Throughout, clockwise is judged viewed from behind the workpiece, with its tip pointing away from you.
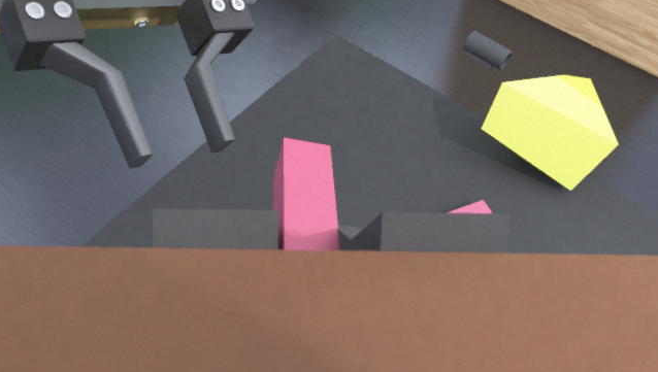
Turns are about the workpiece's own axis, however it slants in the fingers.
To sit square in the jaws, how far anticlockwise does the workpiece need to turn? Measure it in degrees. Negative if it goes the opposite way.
11
